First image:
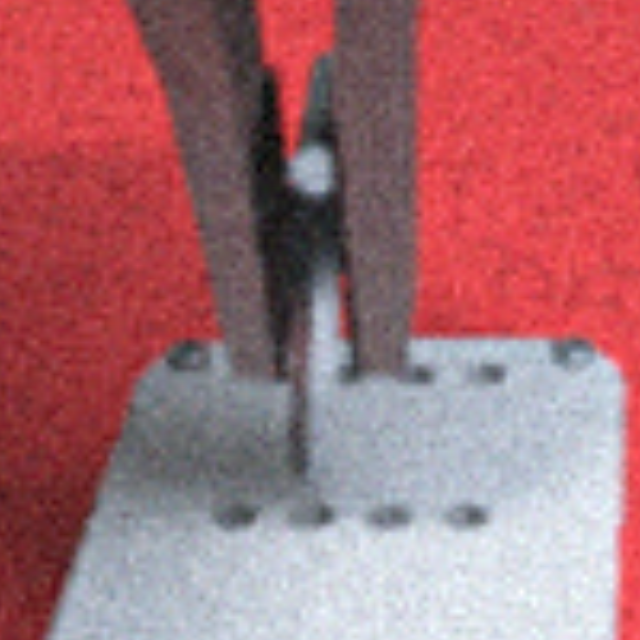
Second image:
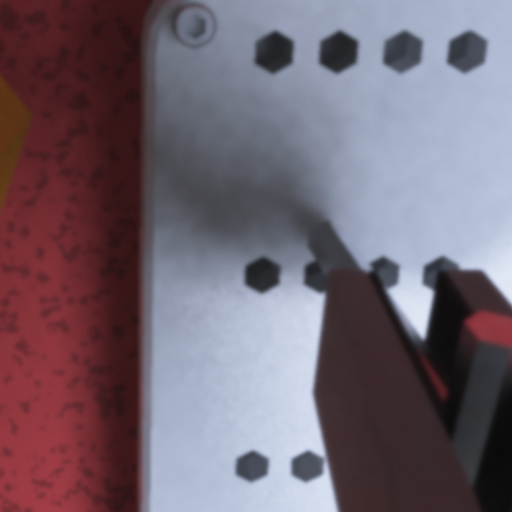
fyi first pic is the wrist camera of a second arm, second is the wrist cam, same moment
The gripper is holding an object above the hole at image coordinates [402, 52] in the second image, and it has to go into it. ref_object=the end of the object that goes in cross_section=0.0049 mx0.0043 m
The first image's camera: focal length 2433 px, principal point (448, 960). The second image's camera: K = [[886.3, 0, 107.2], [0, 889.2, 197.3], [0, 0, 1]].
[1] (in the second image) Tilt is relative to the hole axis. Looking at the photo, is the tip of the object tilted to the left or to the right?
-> To the left.

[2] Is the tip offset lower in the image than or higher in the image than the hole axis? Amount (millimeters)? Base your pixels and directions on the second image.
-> Lower, 22 mm

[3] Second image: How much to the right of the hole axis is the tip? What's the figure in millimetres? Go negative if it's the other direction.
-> -8

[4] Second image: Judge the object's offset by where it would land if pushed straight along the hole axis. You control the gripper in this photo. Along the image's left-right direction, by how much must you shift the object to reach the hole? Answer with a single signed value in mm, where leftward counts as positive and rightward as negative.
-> -8 mm

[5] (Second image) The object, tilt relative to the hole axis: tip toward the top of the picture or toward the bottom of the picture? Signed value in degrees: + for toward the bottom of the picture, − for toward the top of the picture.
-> -10.7
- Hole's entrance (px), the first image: (413, 374)
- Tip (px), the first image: (311, 467)
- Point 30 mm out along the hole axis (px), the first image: (396, 100)
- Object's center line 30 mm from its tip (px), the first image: (318, 215)
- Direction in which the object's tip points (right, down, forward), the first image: [-0.07, 0.60, 0.80]
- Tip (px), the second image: (324, 235)
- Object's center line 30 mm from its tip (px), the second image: (432, 397)
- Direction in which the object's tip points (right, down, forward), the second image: [-0.13, -0.47, 0.87]
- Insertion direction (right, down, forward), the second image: [0.00, -0.30, 0.95]
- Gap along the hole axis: 2 mm
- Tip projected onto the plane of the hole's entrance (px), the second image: (320, 230)
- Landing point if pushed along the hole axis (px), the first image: (312, 485)

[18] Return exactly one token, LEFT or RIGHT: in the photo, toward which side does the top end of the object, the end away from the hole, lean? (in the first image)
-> RIGHT

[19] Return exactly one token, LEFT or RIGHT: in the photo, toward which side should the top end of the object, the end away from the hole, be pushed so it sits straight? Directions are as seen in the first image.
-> LEFT
